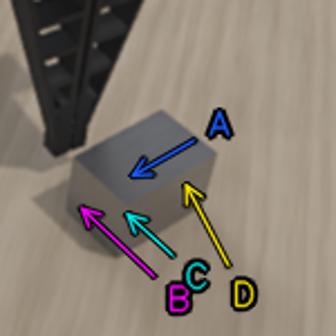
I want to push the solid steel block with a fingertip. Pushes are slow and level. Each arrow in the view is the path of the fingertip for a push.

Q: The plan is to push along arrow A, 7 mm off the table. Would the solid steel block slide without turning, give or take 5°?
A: No.
